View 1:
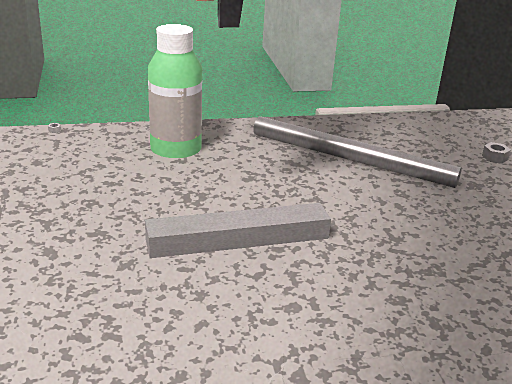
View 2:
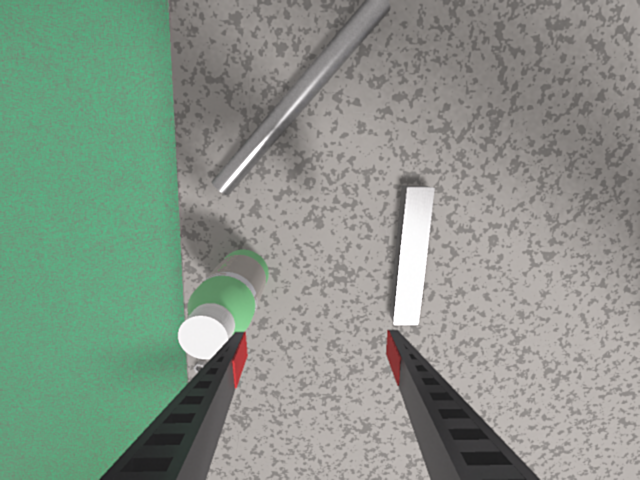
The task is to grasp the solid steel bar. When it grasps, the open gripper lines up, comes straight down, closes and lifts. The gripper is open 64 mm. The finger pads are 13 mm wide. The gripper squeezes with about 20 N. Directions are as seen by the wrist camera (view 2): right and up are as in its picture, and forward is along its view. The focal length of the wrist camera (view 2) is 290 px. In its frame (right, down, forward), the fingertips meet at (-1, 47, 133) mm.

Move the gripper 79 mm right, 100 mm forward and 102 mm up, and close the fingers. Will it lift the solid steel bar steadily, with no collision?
No

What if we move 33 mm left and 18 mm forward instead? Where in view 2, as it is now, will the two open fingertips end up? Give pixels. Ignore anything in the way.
(192, 331) and (315, 330)

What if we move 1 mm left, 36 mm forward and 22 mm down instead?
(260, 359) and (370, 358)
